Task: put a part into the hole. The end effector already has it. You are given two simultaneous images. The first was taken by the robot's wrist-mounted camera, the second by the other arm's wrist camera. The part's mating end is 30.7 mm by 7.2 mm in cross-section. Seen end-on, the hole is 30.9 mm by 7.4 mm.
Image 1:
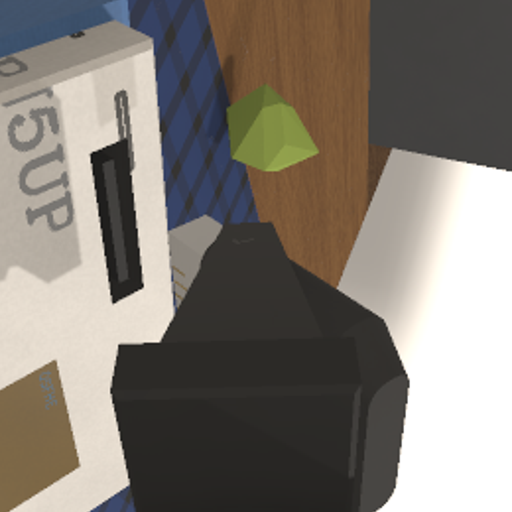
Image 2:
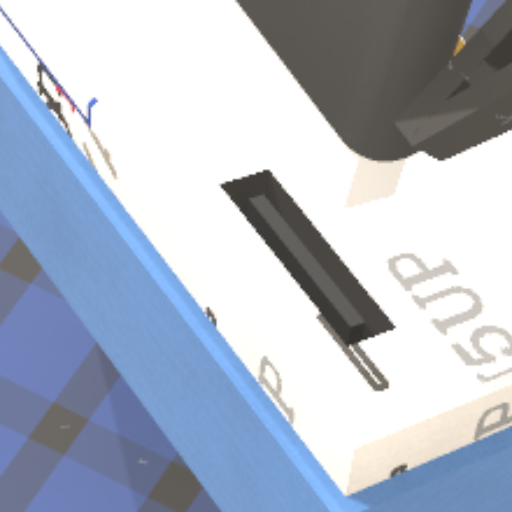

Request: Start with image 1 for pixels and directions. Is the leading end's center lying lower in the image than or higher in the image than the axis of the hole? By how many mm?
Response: lower, 3.2 mm
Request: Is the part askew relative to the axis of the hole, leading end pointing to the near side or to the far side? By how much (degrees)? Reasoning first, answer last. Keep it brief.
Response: Leading end at [194, 303]
30 mm back along its center line: [315, 397]
If it were straight, that would be at [326, 399]
The difference has a component of 9.2 px to the near side
At about 3.06 px/mm, that's 9.2 / 3.06 = 3.0 mm
Its tail end leans asin(3.0 / 30) = 6° that way, so its leading end points to the far side
Answer: far side, 6°
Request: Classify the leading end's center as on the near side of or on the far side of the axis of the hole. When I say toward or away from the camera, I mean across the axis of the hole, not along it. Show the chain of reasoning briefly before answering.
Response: Image 1: leading end at [194, 303], hole at [119, 226]
Image 2: leading end at [301, 114], hole at [306, 255]
Let g be the gap along the axis, d the offset away from image 1's camera, and s the offset downward in image 1
s ≈ 3.2 mm
In image 1 it looks 17.0 mm out along the axis: 0.71 g + 0.7 d - 0.01 s = 17.0
In image 2 it looks -2.9 mm across the axis (right is positive): -0.96 d + 0.26 s = -2.9
Solving: g = 20.2 mm, d = 3.9 mm
Answer: far side
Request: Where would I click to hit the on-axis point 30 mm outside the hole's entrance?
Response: [234, 307]
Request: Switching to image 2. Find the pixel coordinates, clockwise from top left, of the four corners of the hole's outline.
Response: [218, 184], [268, 168], [397, 328], [347, 346]
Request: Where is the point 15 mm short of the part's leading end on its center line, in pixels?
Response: [325, 21]
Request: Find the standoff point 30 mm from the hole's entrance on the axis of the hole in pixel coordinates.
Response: [330, 79]
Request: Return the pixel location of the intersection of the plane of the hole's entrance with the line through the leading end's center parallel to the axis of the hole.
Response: [287, 229]
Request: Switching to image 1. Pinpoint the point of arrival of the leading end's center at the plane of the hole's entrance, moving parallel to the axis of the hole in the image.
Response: [121, 250]
